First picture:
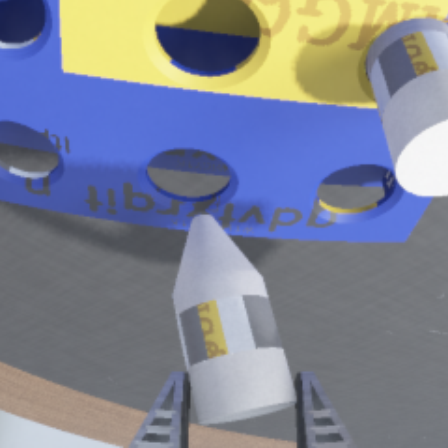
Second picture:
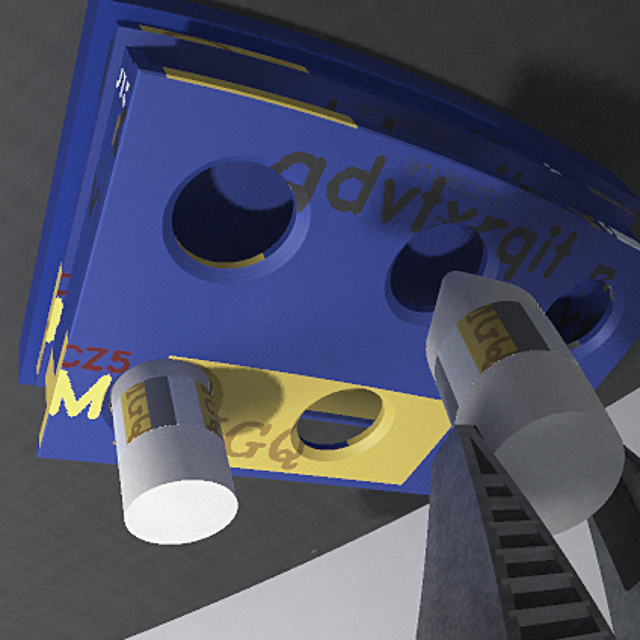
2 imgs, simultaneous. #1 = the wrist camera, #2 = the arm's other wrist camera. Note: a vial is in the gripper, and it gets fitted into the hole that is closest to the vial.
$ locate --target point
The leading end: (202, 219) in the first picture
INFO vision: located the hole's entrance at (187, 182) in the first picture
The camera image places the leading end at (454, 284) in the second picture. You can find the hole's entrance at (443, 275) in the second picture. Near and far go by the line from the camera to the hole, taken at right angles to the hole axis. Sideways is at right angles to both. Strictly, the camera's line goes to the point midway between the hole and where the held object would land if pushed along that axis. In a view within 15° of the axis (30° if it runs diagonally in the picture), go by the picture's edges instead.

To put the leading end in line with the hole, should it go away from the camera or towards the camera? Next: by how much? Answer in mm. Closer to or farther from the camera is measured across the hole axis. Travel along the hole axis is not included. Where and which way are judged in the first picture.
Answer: 4.1 mm towards

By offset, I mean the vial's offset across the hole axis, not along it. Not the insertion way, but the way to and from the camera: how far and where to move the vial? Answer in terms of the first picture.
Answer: 4.1 mm closer to the camera
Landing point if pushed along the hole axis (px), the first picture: (204, 193)
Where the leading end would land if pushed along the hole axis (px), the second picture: (435, 255)

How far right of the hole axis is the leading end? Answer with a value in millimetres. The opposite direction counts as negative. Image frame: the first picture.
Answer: 4.5

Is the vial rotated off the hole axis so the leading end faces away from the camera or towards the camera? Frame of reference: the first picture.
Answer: Towards

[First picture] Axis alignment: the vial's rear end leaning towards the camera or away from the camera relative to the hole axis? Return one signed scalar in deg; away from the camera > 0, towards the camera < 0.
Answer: 8
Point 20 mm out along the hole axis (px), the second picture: (487, 347)
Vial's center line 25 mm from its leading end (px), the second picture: (498, 362)
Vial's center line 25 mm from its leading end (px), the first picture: (223, 310)

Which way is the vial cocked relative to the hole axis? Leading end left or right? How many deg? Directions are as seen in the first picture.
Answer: 14° left

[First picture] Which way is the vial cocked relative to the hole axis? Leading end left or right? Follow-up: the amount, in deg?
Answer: 14° left
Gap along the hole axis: 8.7 mm
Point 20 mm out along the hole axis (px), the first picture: (181, 246)
